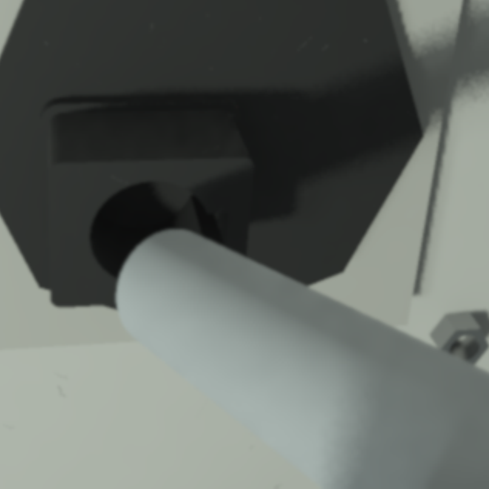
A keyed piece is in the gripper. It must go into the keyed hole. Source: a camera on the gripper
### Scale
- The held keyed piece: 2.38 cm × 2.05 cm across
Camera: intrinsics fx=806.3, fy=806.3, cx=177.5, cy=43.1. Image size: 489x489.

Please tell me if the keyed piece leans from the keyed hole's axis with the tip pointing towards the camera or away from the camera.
Away
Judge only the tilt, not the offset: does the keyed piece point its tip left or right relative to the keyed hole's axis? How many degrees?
Left, 24 degrees
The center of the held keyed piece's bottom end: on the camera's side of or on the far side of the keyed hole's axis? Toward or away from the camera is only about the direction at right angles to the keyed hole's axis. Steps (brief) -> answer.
Tip at [169, 287], keyed hole at [150, 234]
Gap along the axis ≈ 15.8 mm
Pushed straight in, it lands at [159, 236]
Its miss has a component of 4.1 px away from the camera
Scale that way ≈ 4.39 px/mm
Offset = 4.1 / 4.39 = 0.9 mm
=> Far side
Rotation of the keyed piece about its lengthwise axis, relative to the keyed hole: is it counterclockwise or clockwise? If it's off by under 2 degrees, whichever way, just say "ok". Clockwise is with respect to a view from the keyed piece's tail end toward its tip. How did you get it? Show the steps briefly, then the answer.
Across its tip, its midline runs from [163, 231] to [176, 343]
Matched to the keyed hole, that would run from [166, 231] to [173, 344]
So it's rolled about 3° counterclockwise
=> Counterclockwise
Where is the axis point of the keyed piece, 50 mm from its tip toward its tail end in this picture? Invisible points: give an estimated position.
[367, 410]
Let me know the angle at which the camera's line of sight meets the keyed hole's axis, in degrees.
34 degrees
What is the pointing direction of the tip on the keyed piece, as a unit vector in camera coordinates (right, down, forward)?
[-0.49, -0.03, 0.87]
